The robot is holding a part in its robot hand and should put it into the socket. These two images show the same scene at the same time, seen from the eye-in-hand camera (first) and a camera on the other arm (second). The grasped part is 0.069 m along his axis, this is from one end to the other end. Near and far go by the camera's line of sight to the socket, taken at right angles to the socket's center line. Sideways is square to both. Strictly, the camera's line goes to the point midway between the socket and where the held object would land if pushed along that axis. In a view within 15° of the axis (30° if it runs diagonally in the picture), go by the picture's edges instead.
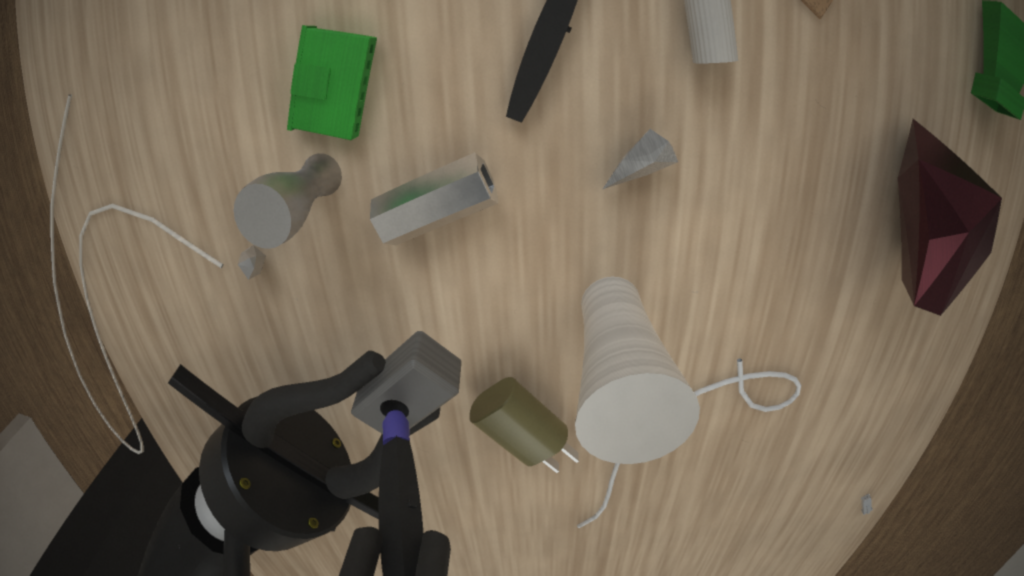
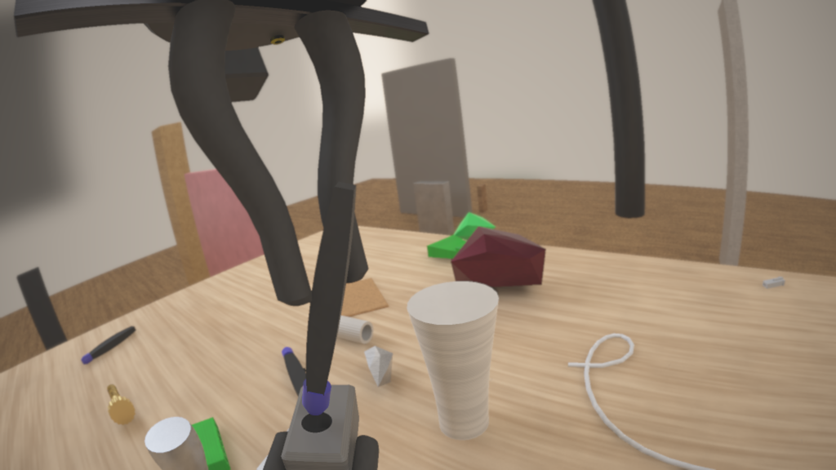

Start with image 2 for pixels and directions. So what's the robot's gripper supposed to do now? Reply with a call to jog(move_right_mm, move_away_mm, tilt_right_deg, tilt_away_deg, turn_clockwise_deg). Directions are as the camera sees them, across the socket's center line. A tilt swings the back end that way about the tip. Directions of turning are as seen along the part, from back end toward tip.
jog(-0.3, -2.0, -13, 6, 0)
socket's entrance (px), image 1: (394, 410)
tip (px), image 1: (395, 414)
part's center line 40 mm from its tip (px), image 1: (401, 536)
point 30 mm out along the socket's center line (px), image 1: (378, 486)
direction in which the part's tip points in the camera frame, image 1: [-0.16, -0.68, 0.71]
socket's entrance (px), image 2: (316, 421)
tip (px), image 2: (314, 409)
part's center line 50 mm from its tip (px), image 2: (333, 261)
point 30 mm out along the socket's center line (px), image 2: (299, 340)
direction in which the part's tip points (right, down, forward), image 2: [-0.22, 0.93, 0.30]
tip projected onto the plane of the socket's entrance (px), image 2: (316, 417)
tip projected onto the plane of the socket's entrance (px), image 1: (397, 406)

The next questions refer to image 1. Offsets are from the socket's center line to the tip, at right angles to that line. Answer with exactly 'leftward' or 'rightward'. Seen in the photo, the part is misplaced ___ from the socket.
rightward

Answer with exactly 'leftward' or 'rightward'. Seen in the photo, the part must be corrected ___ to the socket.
leftward
